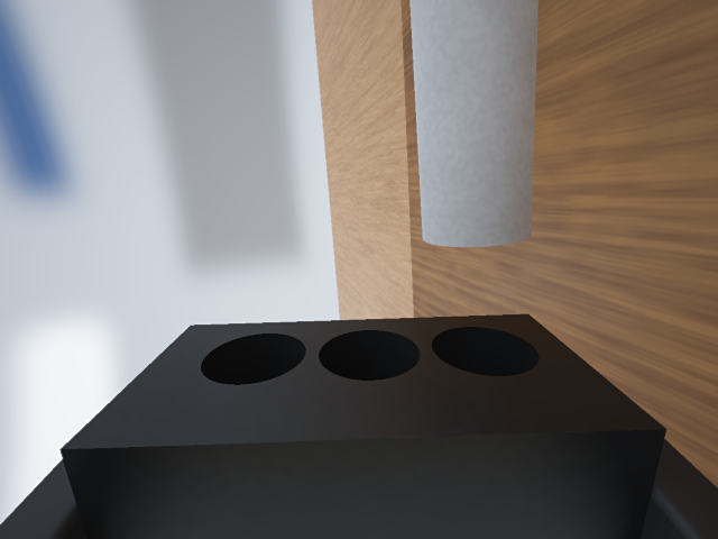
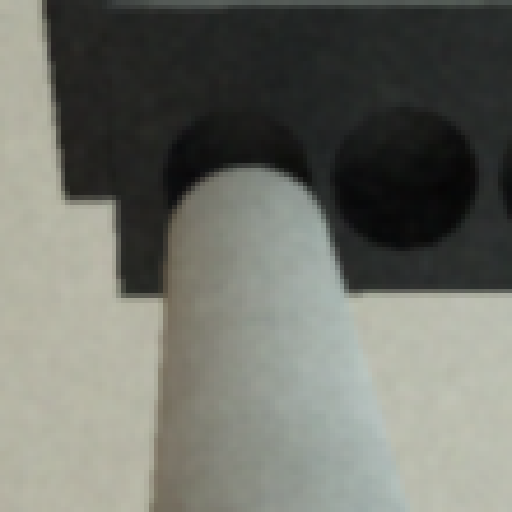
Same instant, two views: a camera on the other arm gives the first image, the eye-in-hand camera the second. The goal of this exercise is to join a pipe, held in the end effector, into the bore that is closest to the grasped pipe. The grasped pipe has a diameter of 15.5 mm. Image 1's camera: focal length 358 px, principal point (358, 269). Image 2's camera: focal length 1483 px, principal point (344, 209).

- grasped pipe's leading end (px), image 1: (474, 235)
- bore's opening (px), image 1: (482, 348)
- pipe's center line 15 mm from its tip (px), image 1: (473, 129)
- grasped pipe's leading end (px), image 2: (248, 245)
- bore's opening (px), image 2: (237, 181)
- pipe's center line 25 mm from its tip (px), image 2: (257, 334)
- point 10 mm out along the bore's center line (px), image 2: (232, 206)
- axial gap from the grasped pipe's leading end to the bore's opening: 18 mm
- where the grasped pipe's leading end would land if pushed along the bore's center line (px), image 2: (254, 196)
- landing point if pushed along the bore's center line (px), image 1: (468, 343)
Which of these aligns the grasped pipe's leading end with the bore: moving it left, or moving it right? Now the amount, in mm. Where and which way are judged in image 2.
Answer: 2 mm left
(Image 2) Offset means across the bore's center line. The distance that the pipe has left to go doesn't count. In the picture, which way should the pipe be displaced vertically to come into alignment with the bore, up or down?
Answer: Up
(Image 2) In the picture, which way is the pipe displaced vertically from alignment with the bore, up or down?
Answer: Down
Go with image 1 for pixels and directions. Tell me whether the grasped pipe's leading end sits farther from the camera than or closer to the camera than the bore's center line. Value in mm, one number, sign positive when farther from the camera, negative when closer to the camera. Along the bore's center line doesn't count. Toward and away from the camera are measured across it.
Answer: +1
